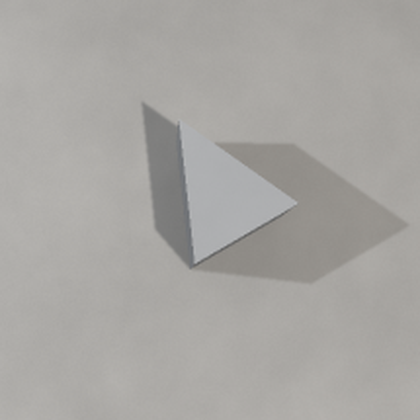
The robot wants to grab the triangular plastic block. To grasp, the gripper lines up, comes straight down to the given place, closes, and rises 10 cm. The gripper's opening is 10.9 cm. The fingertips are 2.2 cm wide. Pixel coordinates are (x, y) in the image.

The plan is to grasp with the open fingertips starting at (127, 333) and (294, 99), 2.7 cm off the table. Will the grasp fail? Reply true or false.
false
